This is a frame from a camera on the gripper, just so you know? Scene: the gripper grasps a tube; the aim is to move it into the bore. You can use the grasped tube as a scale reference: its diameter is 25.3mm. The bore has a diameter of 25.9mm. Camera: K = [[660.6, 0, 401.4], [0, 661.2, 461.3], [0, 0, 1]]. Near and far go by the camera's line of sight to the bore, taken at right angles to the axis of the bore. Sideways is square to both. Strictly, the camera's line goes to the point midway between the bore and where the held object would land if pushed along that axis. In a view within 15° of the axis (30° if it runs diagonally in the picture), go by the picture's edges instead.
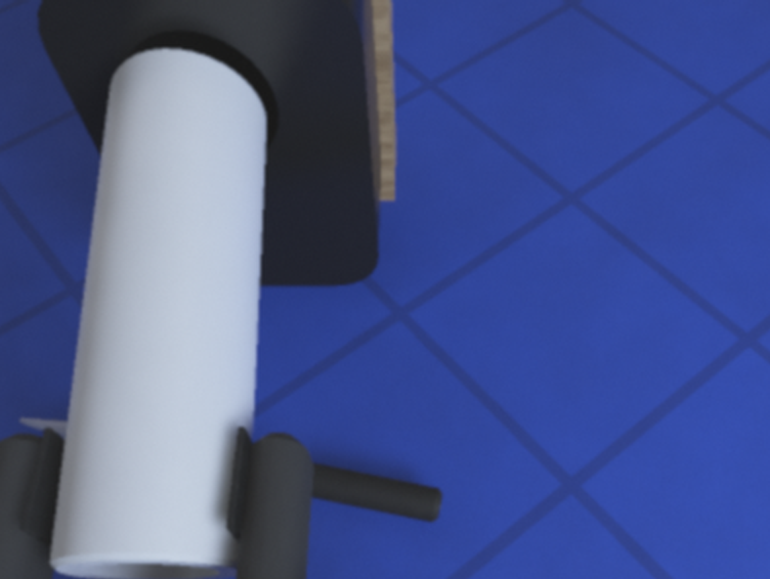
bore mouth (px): (202, 105)
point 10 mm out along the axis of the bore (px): (194, 147)
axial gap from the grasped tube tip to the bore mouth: 1.9 mm
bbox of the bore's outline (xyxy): [122, 30, 278, 166]
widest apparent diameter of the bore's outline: 167 px
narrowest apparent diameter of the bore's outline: 123 px
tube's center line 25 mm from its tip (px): (180, 241)
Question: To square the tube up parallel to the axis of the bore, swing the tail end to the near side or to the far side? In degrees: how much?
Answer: 7° to the near side
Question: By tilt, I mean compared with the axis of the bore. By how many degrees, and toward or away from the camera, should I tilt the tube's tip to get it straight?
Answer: 7 degrees, away from the camera.
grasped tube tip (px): (190, 114)
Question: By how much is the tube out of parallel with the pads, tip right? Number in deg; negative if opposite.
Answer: -1
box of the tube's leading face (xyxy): [110, 49, 265, 166]
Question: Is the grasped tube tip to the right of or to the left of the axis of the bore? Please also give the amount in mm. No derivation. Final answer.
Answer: 1.6 mm left
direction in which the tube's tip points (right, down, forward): [-0.02, -0.96, 0.28]
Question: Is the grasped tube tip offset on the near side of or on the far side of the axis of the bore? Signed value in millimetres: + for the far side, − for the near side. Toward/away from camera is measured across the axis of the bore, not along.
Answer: +0.9
